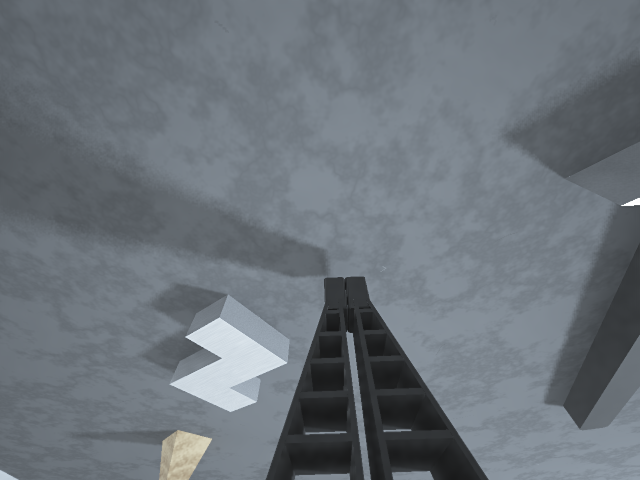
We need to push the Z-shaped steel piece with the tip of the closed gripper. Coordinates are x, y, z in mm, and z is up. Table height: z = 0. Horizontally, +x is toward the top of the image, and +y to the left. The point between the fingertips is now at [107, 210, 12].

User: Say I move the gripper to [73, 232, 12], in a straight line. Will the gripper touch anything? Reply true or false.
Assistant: false

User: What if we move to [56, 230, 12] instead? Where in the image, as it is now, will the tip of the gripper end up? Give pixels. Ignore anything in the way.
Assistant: [307, 346]

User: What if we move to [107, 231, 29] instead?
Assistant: [303, 318]
